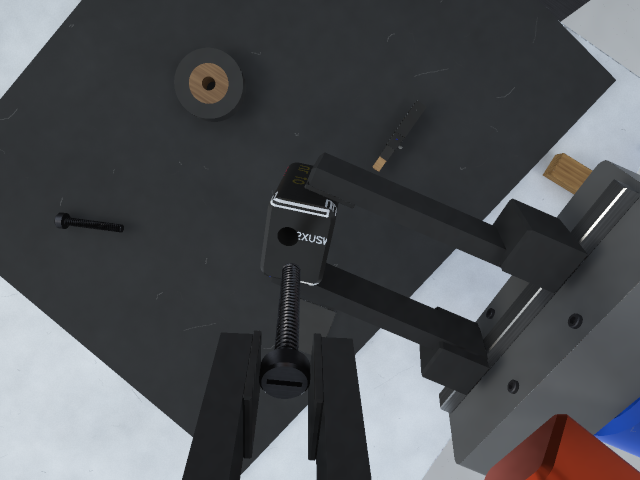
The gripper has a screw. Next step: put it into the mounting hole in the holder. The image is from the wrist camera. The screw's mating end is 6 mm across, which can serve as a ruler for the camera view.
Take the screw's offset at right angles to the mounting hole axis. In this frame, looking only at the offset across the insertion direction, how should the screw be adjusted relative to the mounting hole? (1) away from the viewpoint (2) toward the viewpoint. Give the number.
2
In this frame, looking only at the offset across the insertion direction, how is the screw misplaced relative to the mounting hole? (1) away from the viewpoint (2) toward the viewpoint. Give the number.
1
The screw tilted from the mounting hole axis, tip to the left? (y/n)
yes
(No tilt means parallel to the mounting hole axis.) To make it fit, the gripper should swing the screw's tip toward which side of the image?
Right
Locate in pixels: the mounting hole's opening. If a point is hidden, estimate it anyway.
(287, 236)
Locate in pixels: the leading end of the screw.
(291, 270)
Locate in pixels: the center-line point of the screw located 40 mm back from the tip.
(285, 366)
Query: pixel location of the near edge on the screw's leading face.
(293, 262)
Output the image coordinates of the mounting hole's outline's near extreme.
(290, 227)
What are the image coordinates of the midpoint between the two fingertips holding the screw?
(285, 360)
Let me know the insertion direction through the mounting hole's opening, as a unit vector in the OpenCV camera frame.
[0.10, -0.48, 0.87]
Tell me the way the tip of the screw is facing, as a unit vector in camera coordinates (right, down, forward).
[-0.03, -0.49, 0.87]
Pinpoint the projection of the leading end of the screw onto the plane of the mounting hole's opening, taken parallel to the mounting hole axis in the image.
(297, 249)
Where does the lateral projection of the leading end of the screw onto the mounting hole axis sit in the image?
(280, 256)
